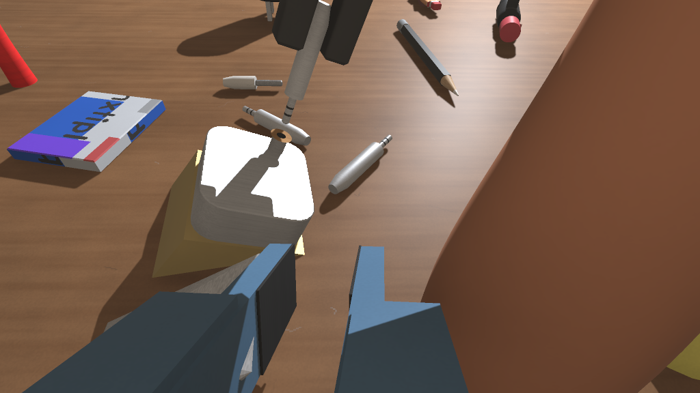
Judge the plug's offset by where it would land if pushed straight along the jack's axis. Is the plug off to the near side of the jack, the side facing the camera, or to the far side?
far
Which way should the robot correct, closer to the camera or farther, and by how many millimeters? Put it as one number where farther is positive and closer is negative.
-11 mm
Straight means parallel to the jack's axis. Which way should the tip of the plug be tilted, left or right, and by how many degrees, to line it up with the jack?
Left, 4 degrees
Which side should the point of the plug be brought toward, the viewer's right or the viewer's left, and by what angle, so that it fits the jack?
The viewer's left, 4°
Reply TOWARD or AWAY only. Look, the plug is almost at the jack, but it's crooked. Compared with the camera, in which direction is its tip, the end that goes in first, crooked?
TOWARD
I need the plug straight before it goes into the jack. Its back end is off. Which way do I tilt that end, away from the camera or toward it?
Toward the camera.
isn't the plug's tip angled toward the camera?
yes
